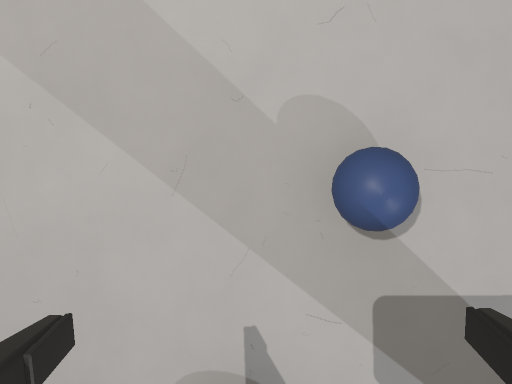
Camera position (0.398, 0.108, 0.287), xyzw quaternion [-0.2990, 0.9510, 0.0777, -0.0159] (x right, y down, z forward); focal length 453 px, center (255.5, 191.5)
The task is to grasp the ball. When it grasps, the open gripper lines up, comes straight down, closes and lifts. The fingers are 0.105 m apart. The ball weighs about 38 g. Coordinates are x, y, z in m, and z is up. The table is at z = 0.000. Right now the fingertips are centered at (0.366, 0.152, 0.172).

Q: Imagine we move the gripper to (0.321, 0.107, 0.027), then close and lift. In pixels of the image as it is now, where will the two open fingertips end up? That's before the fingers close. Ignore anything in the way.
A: (283, 196) and (466, 193)

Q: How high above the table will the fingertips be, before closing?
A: 0.027 m

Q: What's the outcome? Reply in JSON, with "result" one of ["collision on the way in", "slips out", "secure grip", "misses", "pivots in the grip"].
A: {"result": "secure grip"}

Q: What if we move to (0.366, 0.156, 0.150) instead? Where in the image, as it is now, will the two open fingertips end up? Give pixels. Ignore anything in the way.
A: (97, 305) and (426, 300)

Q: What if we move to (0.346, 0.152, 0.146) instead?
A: (156, 324) and (475, 319)

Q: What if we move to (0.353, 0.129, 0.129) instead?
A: (186, 244) and (480, 238)
